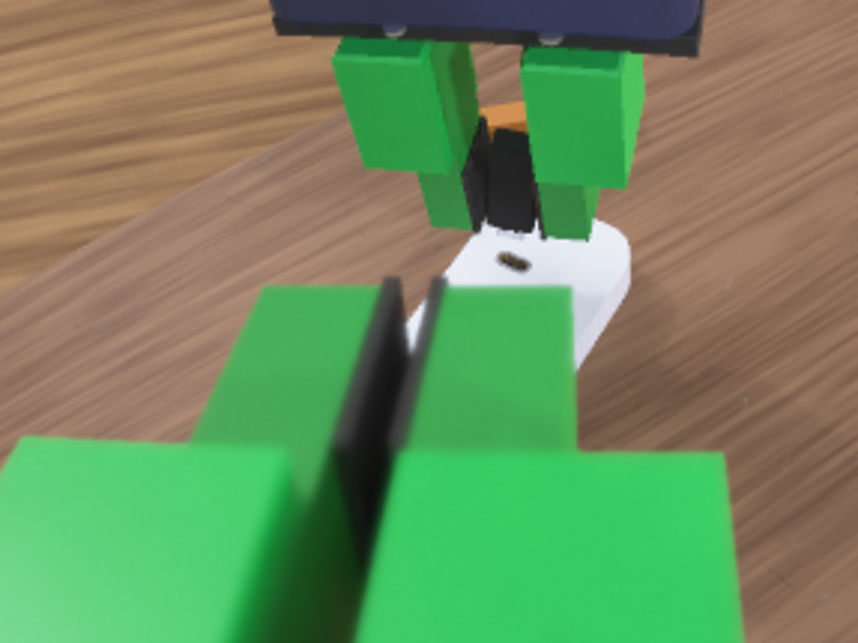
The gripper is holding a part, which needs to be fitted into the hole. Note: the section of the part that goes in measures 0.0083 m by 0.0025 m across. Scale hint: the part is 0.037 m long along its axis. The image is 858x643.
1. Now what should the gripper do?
Swing the part's back end 9° to the left, pivoting on its tip. Twist it 20° clockwise, as seen from its back end. Shift the part 1 mm to the left and 2 mm nearer to the camera. Then push it straight in.
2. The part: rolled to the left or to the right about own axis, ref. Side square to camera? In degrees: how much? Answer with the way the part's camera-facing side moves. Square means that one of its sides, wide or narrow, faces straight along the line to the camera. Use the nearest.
Hard to tell from this view: probably between 20° left and 10° right. A closer look or another angle would help.
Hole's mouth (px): (513, 262)
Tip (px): (510, 235)
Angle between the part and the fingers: 9°
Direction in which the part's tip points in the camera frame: [-0.13, 0.58, 0.81]
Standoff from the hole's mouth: 10 mm
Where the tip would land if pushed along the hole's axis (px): (514, 257)
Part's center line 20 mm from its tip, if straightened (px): (502, 188)
